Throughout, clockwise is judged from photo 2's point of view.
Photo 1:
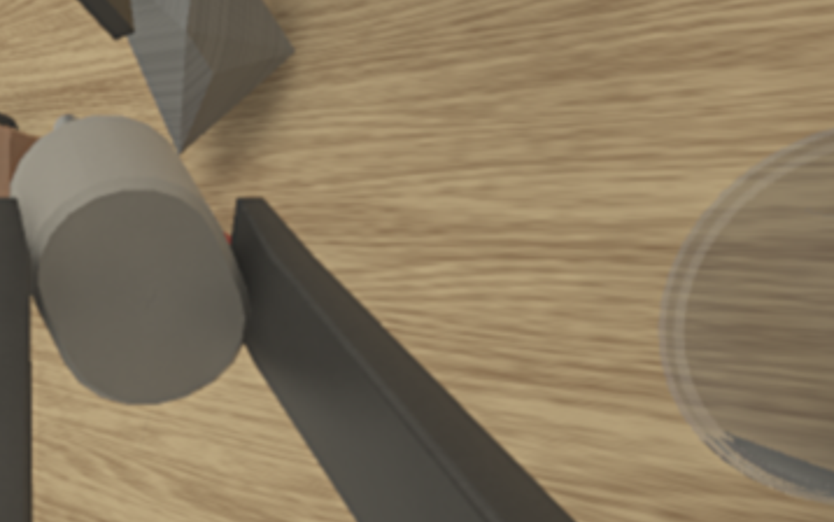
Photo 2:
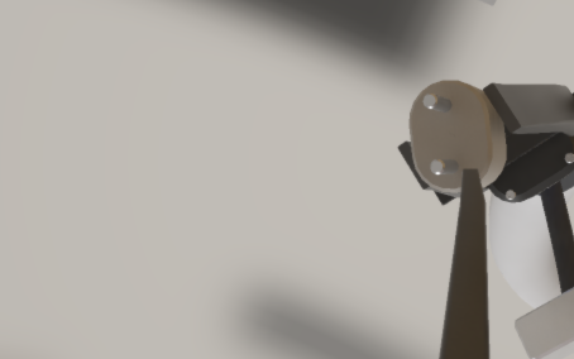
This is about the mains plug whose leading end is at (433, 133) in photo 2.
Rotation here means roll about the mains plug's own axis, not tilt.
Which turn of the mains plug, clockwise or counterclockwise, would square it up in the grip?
counterclockwise
